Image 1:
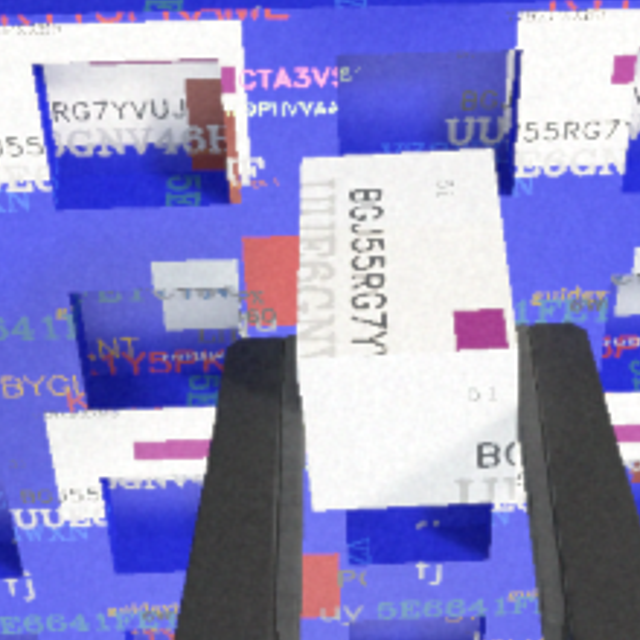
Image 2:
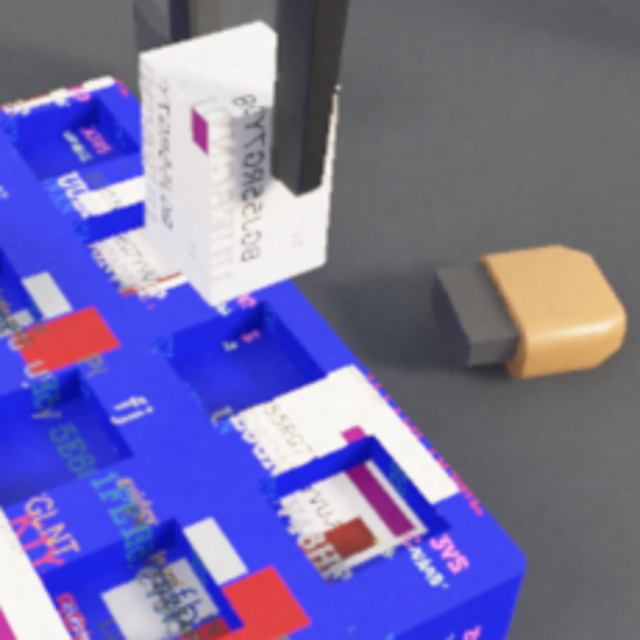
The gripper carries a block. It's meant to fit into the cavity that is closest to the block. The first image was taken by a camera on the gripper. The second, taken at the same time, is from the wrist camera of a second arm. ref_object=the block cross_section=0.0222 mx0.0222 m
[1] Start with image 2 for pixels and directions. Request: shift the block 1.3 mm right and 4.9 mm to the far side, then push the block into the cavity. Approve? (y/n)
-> No. That move goes the wrong way. Tilt the block's rear end 2.0 degrees to the near side, pivoting on its tip. Turn it 2.6 degrees clockwise, as seen from its rear end. Move the block 1.3 mm right and 4.9 mm to the near side. Then slide it straight in.
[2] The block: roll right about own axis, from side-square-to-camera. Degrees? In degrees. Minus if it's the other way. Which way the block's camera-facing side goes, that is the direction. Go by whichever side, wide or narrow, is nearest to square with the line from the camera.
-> 31.8
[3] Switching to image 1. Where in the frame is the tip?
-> (400, 228)
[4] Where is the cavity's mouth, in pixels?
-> (428, 128)
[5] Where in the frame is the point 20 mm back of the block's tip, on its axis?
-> (406, 337)
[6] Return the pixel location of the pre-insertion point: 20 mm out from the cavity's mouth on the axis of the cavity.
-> (439, 224)
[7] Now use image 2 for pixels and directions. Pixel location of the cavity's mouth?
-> (240, 359)
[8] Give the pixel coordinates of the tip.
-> (234, 248)
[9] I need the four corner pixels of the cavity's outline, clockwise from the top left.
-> (152, 340), (265, 299), (329, 378), (213, 425)
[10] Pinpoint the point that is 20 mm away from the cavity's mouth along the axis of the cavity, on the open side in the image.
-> (241, 276)
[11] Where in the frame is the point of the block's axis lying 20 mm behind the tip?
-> (236, 151)
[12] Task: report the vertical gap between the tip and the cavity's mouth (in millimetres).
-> 22.1
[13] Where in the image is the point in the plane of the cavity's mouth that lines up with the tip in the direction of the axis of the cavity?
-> (233, 340)
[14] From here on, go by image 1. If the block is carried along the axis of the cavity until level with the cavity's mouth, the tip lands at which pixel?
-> (391, 121)
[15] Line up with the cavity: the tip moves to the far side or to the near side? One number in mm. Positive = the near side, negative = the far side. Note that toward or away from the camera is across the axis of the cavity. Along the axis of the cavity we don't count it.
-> -1.7
